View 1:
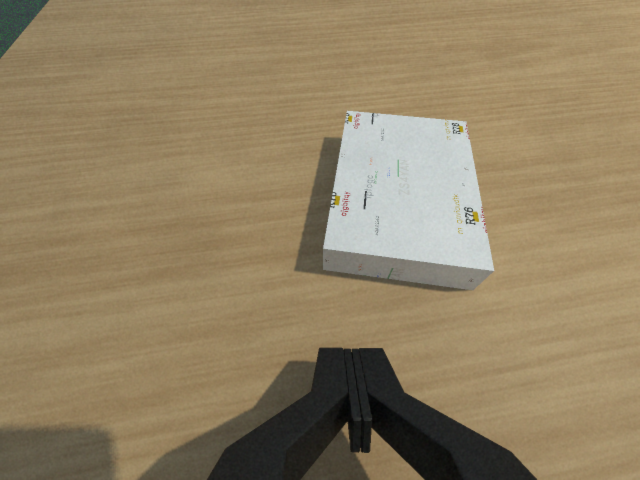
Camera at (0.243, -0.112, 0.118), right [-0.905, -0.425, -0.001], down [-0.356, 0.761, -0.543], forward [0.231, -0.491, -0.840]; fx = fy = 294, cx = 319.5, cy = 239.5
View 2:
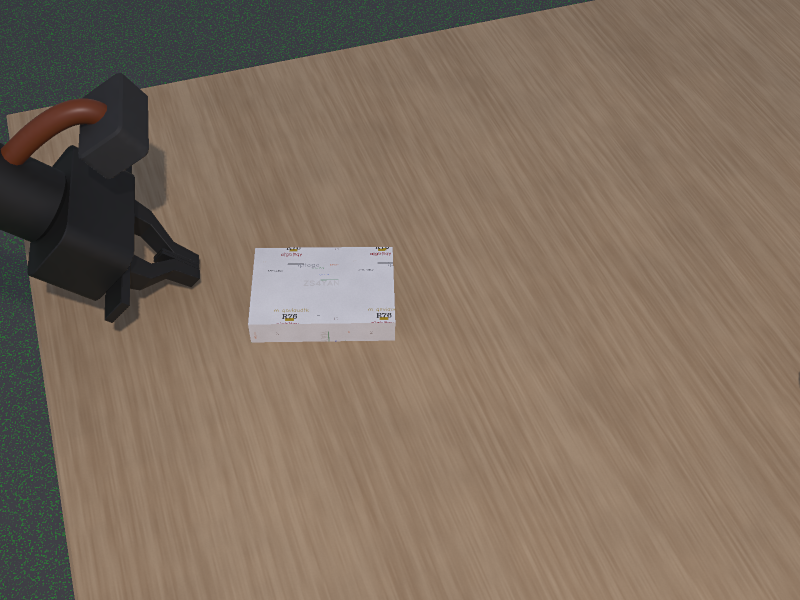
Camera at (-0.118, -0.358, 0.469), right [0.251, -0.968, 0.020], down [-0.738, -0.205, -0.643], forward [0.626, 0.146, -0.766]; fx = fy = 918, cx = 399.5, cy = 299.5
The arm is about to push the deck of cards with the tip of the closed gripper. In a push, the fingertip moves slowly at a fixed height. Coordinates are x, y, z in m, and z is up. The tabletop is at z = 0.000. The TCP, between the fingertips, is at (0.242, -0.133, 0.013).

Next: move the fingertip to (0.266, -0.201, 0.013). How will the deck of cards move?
It slides, and turns clockwise by about 10° (seen from above).

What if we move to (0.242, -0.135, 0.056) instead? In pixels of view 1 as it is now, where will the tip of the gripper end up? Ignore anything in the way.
(371, 313)

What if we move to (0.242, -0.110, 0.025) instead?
(320, 439)

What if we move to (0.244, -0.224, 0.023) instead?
(421, 166)

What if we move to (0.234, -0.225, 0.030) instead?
(450, 158)

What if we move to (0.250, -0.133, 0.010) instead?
(329, 353)
